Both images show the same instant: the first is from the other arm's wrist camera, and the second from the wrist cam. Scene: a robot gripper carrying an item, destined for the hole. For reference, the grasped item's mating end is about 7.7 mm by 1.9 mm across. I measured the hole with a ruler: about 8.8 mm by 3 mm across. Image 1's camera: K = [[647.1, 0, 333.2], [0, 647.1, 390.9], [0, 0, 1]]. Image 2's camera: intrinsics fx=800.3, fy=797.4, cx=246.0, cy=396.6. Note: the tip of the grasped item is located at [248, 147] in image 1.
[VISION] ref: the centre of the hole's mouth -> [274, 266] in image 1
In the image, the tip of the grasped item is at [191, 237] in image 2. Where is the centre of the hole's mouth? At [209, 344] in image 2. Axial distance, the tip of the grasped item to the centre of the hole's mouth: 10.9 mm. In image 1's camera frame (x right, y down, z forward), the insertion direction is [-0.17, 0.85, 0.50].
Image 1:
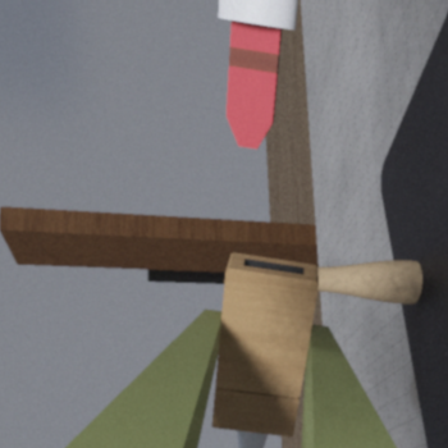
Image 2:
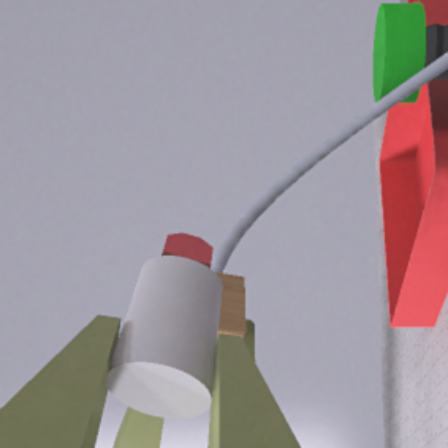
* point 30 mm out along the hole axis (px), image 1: [303, 36]
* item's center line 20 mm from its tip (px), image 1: [257, 13]
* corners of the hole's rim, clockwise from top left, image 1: [244, 258], [303, 267], [303, 274], [243, 265]
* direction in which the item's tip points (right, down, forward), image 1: [-0.14, 0.86, 0.48]
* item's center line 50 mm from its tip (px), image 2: [160, 384]
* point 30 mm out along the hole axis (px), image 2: [205, 431]
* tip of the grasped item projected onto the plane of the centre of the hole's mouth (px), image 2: [193, 214]
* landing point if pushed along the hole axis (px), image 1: [242, 209]

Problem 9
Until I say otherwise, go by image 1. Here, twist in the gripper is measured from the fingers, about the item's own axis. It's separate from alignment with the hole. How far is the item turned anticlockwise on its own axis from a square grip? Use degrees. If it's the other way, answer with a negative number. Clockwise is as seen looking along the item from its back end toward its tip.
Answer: -6

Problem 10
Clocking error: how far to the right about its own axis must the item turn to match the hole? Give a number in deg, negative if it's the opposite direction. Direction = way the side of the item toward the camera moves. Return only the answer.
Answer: +6

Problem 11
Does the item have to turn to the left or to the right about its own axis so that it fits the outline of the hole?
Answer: right

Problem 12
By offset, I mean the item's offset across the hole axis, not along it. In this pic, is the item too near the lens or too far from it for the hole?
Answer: Too far

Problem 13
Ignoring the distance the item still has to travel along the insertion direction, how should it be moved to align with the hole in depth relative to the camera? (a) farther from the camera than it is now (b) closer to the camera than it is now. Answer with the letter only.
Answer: b

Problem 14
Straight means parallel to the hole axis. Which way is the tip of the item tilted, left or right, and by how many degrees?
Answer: Right, 2 degrees

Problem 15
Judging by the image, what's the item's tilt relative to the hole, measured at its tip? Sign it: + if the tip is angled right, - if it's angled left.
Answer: 2°

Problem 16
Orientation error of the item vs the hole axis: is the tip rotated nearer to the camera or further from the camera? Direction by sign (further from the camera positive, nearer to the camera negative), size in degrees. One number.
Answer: -2

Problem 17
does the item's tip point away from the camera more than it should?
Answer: no

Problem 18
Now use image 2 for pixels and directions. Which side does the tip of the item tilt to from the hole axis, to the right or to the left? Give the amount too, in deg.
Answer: right, 2°

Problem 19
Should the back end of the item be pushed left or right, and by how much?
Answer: Right, 2°

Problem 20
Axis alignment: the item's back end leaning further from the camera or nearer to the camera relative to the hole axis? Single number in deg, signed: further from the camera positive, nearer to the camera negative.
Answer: -2

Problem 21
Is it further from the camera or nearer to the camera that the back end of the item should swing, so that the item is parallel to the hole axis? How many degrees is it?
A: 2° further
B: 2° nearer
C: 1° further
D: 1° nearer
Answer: A
